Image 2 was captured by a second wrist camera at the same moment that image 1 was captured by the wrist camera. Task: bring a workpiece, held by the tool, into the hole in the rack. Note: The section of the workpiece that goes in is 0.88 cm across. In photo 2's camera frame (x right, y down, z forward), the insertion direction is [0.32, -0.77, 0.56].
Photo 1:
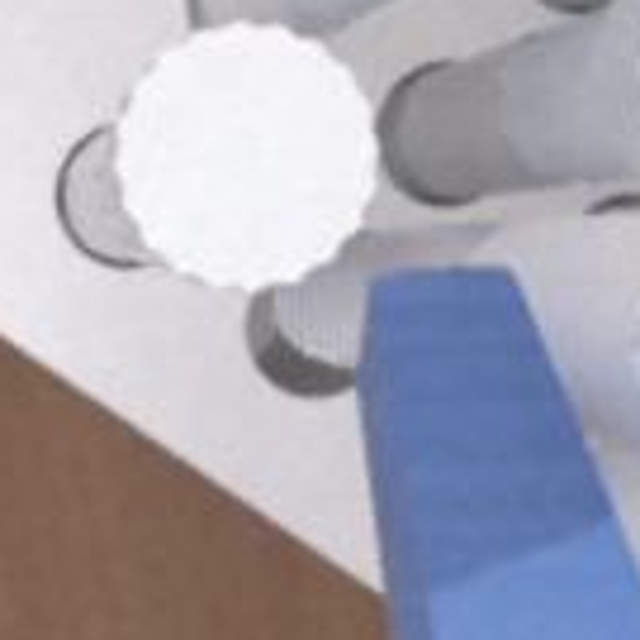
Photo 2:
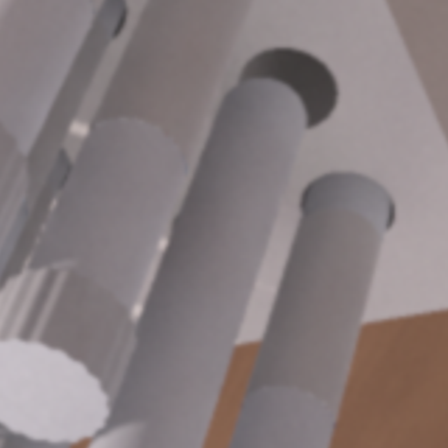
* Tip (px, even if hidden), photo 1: [333, 296]
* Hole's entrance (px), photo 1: [315, 326]
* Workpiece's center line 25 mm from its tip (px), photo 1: [418, 305]
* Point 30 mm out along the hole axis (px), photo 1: [415, 346]
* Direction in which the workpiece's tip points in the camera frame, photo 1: [-0.05, -0.09, 0.99]
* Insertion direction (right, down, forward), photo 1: [-0.05, -0.09, 0.99]
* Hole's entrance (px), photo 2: [287, 90]
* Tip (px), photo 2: [264, 110]
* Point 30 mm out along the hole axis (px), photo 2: [214, 302]
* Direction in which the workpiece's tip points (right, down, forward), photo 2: [0.32, -0.77, 0.56]
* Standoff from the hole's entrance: 1.8 mm
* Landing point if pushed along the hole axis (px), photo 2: [269, 99]
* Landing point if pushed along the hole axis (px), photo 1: [328, 295]
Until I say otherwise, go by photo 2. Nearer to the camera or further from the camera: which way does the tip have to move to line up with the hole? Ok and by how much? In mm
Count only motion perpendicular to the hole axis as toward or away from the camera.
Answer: 1.8 mm nearer
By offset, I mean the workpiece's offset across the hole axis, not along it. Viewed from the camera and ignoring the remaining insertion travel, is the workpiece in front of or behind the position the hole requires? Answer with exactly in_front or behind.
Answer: behind
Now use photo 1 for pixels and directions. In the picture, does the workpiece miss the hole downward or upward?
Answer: It misses upward in the picture.
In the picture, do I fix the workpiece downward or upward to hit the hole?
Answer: Fix it downward in the picture.
